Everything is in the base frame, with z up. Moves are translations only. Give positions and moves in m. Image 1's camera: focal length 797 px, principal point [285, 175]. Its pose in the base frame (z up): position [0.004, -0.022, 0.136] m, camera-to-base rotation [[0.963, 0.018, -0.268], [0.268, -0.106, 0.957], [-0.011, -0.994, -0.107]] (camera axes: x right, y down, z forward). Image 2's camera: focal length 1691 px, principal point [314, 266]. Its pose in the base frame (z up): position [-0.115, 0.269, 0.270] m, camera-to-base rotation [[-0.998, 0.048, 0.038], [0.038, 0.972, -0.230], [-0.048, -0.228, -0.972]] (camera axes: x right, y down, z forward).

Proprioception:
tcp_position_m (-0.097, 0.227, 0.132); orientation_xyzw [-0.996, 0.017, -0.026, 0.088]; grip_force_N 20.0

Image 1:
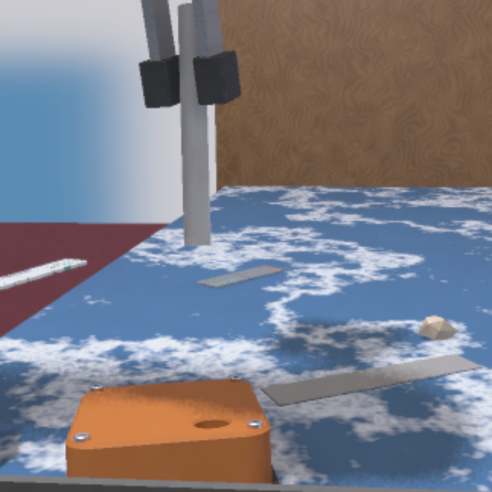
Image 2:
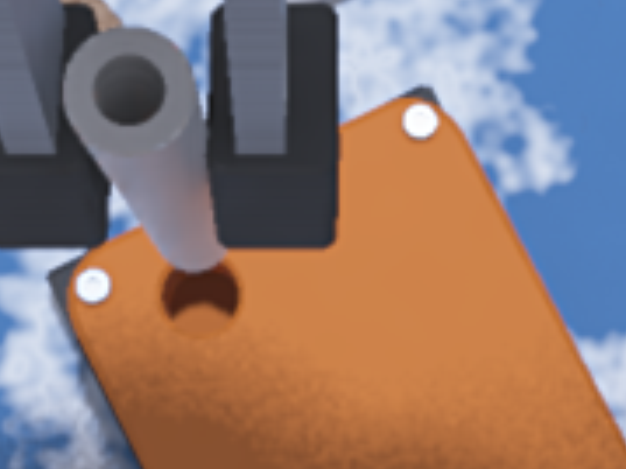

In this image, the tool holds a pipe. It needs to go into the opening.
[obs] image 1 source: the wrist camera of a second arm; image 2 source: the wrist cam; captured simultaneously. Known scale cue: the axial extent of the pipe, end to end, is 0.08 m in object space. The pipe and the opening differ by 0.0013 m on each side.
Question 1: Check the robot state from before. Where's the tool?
(-0.097, 0.227, 0.132)
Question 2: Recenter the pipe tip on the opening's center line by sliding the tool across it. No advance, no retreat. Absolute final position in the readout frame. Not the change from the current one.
(-0.094, 0.228, 0.132)
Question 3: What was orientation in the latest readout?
[-0.996, 0.017, -0.026, 0.088]
